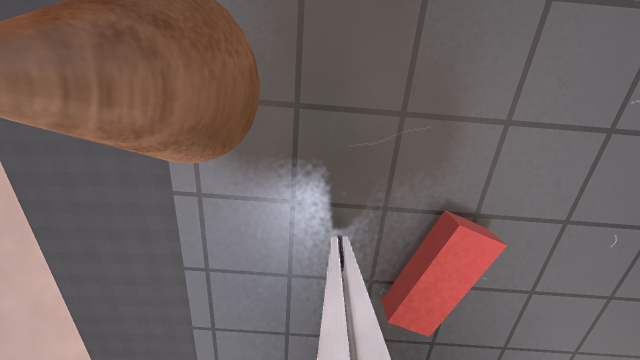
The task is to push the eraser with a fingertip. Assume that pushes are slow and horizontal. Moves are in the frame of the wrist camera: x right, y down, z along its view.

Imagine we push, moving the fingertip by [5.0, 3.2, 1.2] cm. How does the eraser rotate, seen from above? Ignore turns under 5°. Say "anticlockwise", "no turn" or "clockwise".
anticlockwise
